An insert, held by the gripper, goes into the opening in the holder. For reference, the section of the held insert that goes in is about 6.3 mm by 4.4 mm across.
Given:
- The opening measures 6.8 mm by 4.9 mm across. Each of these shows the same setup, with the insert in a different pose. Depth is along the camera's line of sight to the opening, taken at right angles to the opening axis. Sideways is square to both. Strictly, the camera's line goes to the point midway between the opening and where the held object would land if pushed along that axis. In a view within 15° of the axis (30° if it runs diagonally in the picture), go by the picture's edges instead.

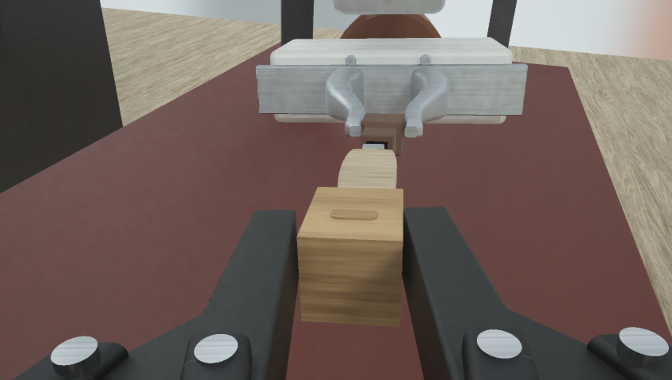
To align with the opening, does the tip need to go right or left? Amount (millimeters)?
0.6 mm right
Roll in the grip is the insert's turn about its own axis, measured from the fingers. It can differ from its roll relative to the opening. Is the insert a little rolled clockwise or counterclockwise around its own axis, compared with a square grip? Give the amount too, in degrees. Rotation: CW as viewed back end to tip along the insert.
0.1° clockwise
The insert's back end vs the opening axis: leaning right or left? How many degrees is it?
4.4° right
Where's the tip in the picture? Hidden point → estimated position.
x=373, y=150
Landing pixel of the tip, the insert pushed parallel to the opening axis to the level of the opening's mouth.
x=376, y=144

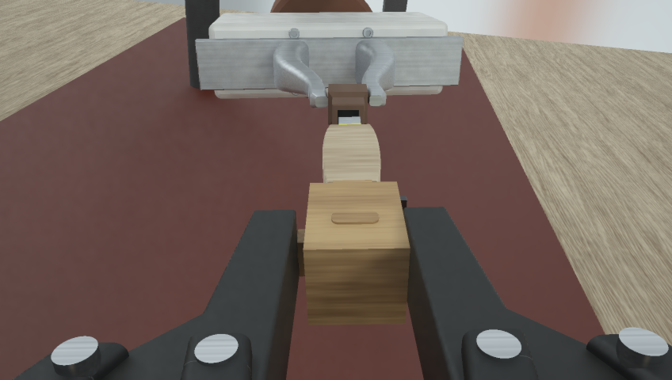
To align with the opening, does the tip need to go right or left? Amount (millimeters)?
0.2 mm left
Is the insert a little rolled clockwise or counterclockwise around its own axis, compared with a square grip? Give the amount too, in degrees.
0.0°
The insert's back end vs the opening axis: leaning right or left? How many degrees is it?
0.5° left
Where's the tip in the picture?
x=349, y=123
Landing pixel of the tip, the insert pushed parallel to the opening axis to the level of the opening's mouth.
x=348, y=112

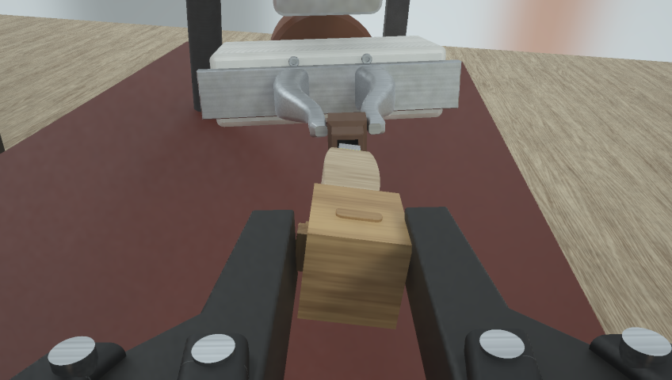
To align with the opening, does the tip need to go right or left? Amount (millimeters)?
0.2 mm left
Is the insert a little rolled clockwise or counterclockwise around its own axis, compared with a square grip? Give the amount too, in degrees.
8.5° clockwise
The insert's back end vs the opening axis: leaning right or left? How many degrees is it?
0.4° left
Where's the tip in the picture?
x=348, y=151
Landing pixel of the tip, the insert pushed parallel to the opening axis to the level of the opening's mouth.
x=348, y=141
